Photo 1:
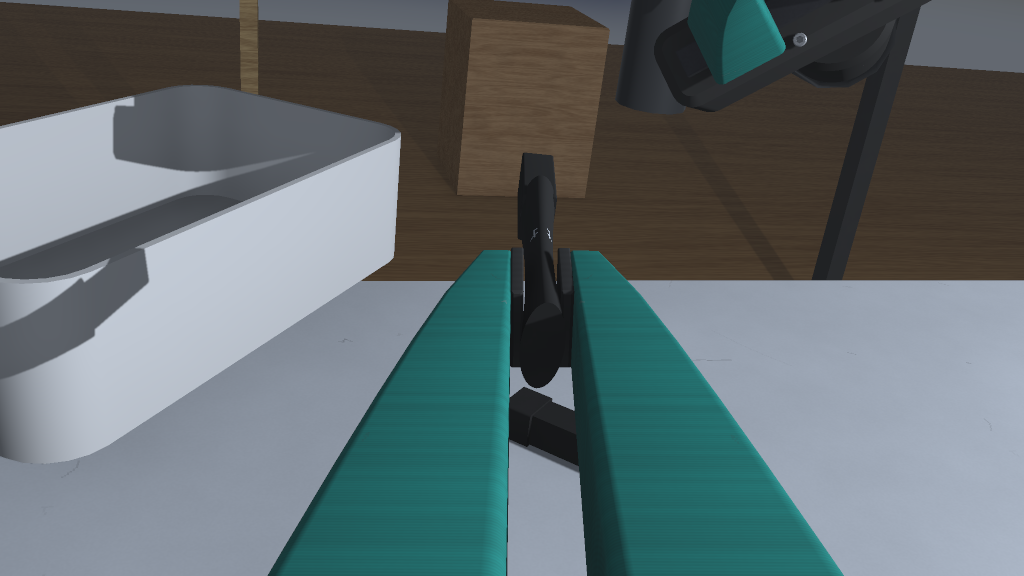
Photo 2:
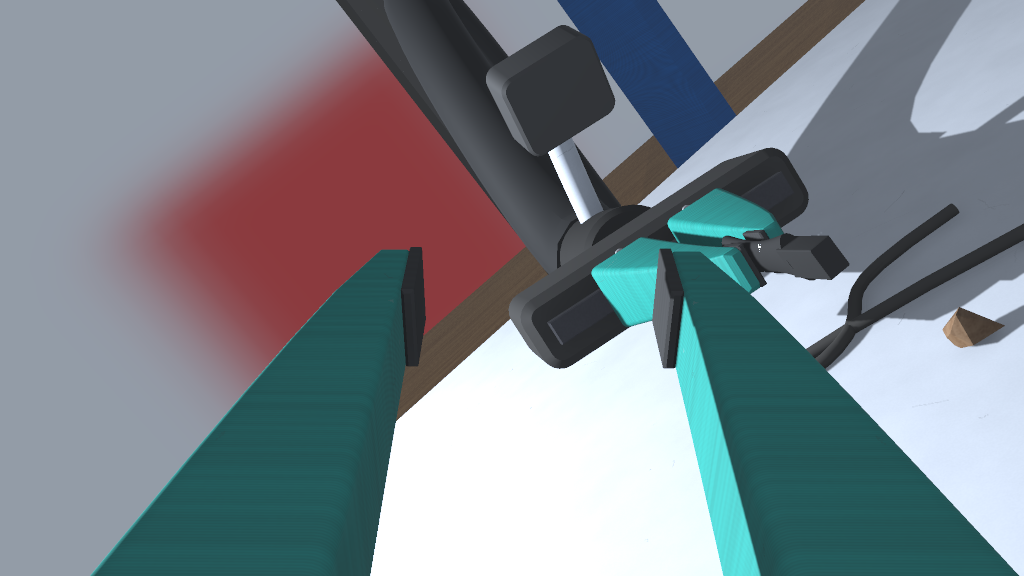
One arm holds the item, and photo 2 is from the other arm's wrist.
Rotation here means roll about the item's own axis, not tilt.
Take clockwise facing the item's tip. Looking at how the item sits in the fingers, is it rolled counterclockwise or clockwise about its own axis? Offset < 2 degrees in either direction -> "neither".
counterclockwise
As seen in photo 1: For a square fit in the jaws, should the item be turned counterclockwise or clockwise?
counterclockwise
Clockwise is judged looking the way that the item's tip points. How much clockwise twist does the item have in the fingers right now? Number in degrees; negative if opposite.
6.0
